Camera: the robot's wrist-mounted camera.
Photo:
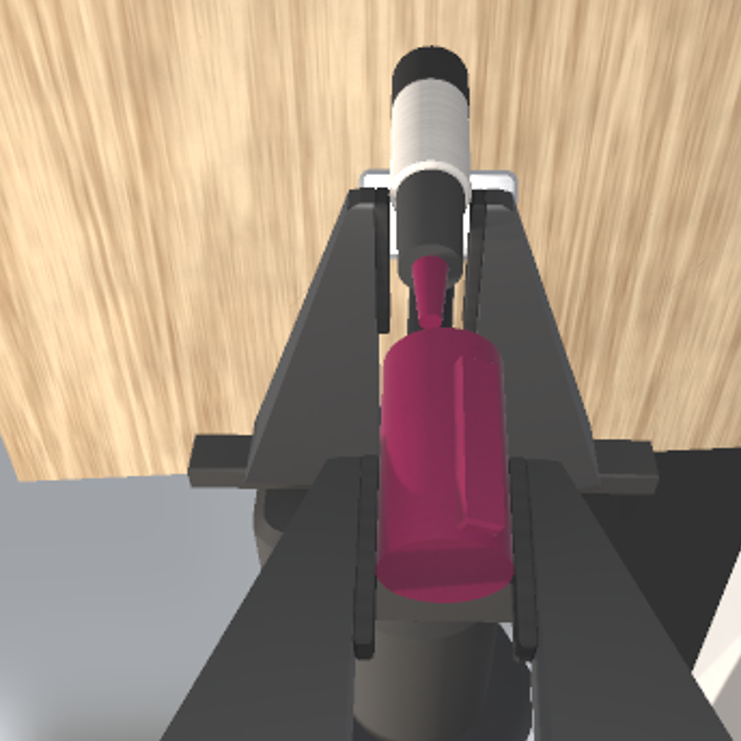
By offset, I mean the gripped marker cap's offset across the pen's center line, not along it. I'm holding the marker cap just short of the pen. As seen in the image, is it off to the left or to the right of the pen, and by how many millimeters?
To the right, 2 mm

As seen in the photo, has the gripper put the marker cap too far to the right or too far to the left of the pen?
It has put it too far to the right.

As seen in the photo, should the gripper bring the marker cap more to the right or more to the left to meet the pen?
It should bring it more to the left.
